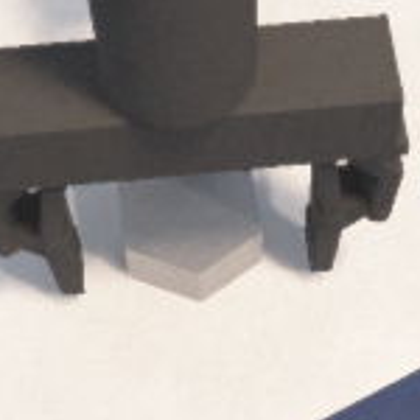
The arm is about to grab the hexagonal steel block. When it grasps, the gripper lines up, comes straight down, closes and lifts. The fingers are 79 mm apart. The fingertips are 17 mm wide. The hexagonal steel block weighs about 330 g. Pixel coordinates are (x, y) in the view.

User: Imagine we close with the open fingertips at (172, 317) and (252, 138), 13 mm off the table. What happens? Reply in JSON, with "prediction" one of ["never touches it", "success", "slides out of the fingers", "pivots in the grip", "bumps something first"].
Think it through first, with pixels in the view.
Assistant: Way in: clear.
The fingers overlap it by 8 mm from their tips.
Width at the pads: 47 mm
Once gripped, the pads press on it head-on.
Weight: about 330 g
Center of mass: (190, 221), 9 mm horizontally from the middle of where it's gripped
The pads can hold that.
Answer: {"prediction": "success"}
